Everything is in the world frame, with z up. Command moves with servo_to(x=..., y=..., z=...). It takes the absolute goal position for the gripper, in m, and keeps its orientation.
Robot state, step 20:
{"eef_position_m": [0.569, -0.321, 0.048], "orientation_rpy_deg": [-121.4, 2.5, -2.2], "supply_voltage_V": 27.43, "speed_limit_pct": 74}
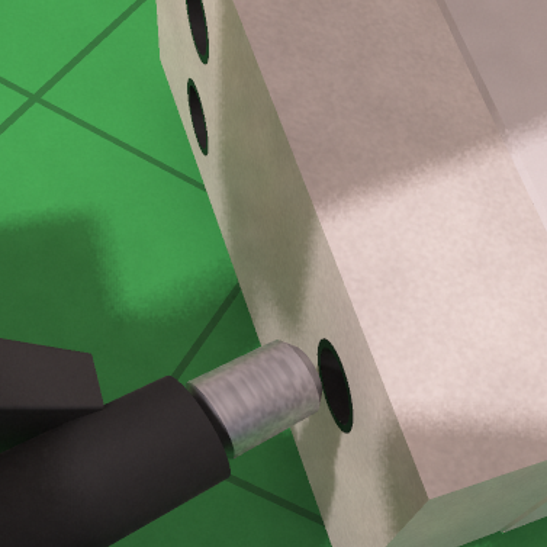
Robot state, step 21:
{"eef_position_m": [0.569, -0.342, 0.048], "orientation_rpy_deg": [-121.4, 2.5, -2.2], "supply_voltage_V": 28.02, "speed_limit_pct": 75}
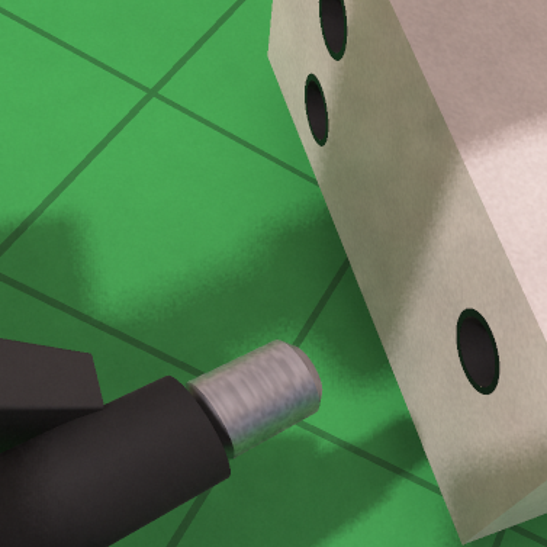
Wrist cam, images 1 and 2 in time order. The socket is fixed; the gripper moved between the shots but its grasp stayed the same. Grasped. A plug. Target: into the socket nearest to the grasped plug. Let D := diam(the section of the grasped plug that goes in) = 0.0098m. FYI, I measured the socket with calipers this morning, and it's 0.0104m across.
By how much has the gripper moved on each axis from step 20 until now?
[0.000, -0.021, 0.000]

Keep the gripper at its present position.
servo_to(x=0.569, y=-0.342, z=0.048)
